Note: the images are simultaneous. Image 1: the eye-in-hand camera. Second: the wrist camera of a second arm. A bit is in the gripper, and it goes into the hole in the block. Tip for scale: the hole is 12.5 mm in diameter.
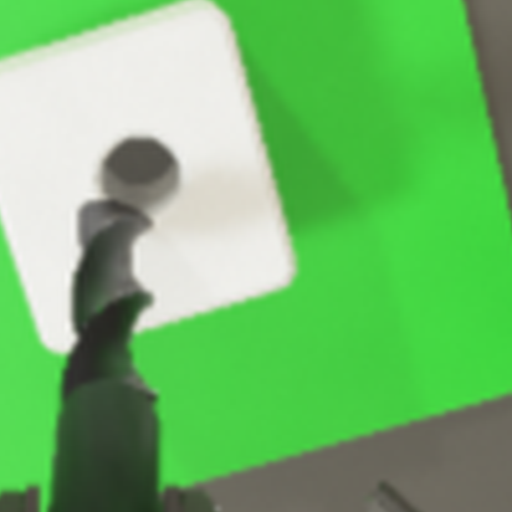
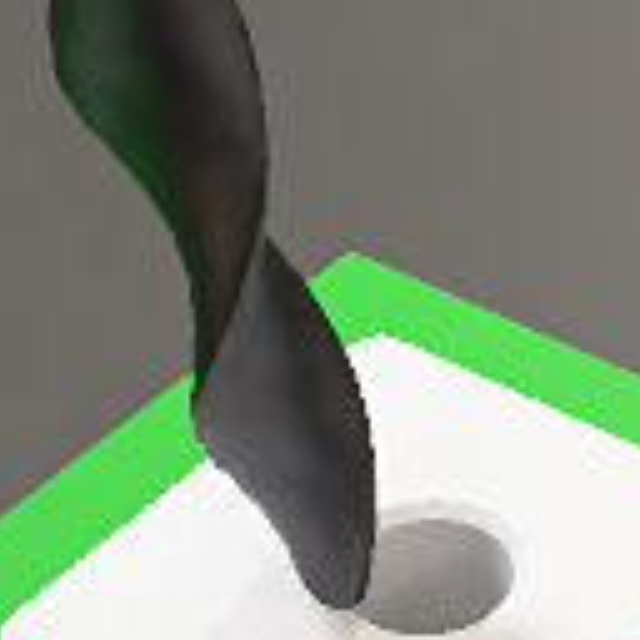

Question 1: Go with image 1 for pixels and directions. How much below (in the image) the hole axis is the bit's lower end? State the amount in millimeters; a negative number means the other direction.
6
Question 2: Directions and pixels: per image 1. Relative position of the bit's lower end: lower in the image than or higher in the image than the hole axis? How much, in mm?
lower, 6 mm
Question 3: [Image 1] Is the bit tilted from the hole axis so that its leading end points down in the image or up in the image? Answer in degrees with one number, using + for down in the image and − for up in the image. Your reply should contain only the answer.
-9
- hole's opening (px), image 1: (141, 178)
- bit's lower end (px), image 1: (115, 217)
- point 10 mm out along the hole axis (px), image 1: (142, 189)
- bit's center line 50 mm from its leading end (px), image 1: (110, 357)
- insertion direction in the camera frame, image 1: [0.01, -0.34, 0.94]
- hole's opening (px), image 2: (427, 566)
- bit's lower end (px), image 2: (328, 555)
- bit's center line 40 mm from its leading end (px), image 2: (169, 101)
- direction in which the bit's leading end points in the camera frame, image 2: [0.12, 0.62, 0.77]
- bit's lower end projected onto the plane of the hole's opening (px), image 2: (330, 570)
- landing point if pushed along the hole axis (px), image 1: (115, 215)
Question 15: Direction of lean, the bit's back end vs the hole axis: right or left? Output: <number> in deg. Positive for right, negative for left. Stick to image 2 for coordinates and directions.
-8
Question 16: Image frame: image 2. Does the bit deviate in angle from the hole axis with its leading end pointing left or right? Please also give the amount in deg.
right, 8°
